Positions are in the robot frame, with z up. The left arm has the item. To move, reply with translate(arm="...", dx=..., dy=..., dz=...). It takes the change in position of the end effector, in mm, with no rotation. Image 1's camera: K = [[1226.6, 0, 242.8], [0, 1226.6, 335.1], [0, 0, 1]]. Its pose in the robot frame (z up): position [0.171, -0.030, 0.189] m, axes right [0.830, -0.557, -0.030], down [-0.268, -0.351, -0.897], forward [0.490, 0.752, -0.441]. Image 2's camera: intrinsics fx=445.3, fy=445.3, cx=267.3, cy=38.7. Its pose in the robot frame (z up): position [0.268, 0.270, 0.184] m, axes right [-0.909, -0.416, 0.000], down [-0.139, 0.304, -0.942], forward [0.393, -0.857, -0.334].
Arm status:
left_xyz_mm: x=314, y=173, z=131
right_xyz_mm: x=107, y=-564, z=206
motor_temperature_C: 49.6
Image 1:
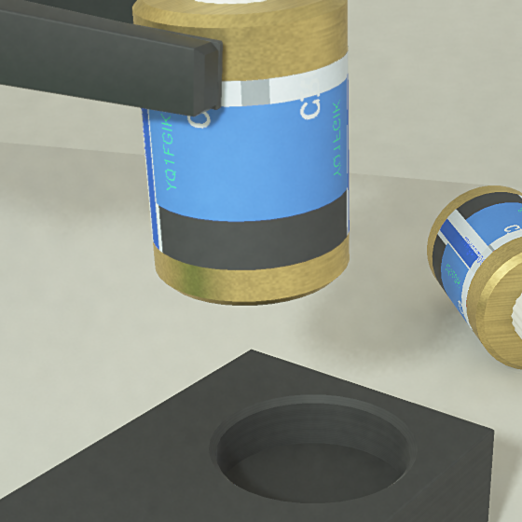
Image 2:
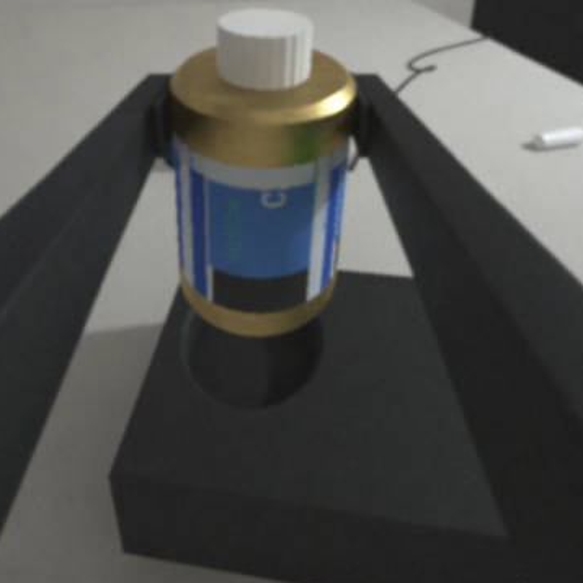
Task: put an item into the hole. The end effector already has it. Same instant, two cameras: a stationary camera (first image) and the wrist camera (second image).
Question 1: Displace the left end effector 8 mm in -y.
translate(arm="left", dx=0, dy=-8, dz=0)
